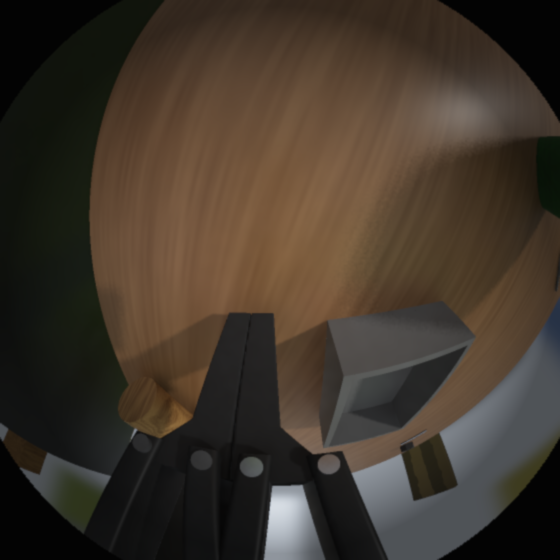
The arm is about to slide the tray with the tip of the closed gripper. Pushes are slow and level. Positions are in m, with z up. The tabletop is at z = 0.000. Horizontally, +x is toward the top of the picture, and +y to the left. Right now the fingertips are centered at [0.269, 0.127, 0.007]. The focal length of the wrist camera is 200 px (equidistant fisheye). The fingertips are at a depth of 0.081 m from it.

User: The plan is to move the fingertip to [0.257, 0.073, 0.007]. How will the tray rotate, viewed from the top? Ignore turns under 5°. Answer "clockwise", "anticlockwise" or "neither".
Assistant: clockwise

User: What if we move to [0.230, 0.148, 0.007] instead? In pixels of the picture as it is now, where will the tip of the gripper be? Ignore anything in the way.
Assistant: [223, 380]

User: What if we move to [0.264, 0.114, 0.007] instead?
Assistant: [285, 340]

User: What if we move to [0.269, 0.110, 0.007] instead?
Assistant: [294, 332]
